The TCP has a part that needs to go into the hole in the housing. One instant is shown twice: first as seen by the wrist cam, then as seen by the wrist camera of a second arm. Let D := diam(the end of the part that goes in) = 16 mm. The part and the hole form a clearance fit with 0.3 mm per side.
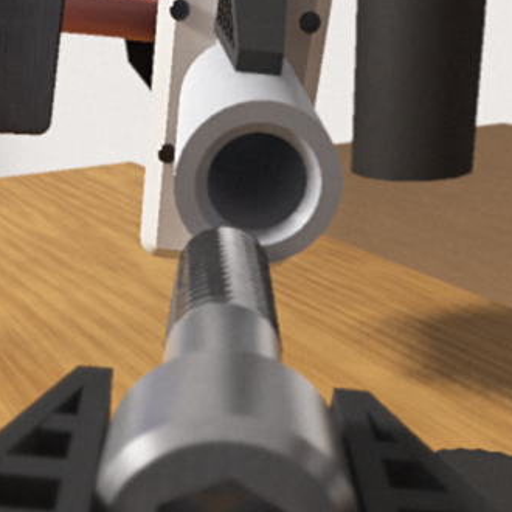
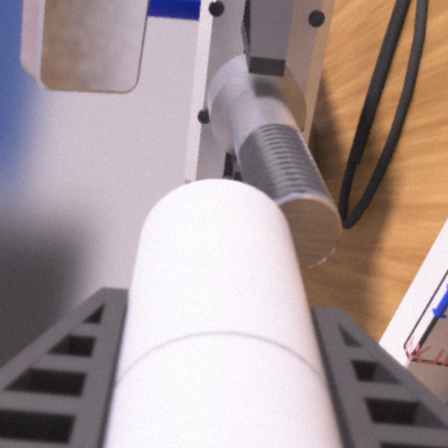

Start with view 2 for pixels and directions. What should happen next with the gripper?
Tilt the part's back end 2.5° right and 2.6° away from the camera, pivoting on its tip. Move the part 15.2 mm left. Then guide it straight in.
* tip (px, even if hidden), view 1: (222, 269)
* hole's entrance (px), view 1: (257, 186)
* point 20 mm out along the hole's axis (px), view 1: (266, 226)
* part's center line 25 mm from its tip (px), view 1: (222, 324)
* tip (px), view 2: (299, 234)
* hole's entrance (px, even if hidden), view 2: (215, 250)
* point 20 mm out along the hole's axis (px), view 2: (214, 204)
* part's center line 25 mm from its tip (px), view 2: (279, 176)
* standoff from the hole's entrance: 1.0 mm
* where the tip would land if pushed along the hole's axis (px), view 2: (300, 237)
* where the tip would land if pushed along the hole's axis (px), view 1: (222, 267)
